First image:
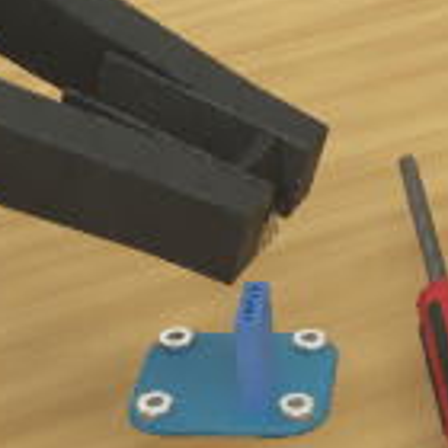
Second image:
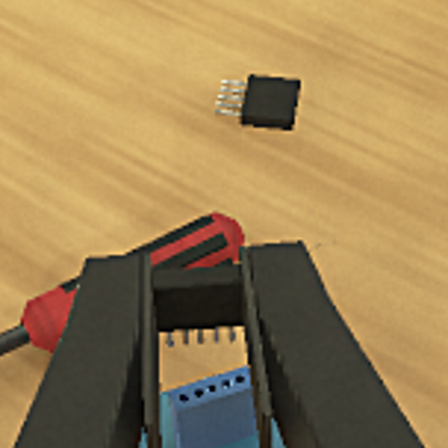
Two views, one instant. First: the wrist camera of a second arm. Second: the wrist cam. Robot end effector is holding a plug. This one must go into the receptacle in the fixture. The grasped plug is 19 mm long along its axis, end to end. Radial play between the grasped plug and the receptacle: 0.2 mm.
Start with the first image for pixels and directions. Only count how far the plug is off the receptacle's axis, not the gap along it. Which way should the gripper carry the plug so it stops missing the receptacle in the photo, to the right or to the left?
It should carry it to the left.

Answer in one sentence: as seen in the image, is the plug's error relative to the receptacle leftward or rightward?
Its error is rightward.

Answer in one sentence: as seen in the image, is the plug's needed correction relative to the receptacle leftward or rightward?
Its needed correction is leftward.

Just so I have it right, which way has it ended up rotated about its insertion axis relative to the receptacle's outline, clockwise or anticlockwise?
Clockwise

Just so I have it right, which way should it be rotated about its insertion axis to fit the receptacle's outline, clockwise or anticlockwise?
Anticlockwise

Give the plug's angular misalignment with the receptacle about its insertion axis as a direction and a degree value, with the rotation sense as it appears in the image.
clockwise 16 deg
